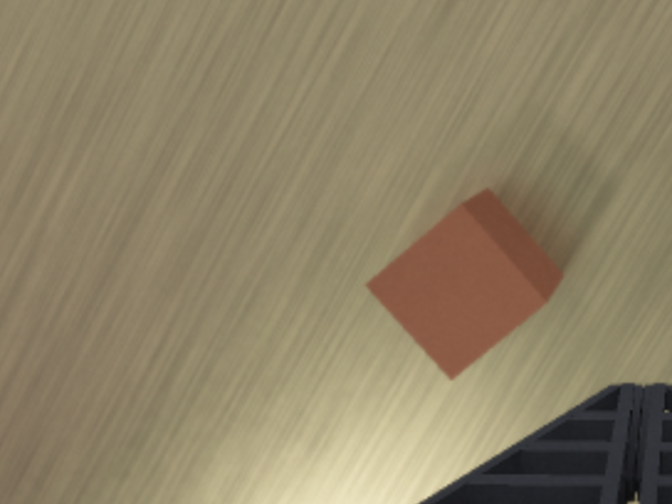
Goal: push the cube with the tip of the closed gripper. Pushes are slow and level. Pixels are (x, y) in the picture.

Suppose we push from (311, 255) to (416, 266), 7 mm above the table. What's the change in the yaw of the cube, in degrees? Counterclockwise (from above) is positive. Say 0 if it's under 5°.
0
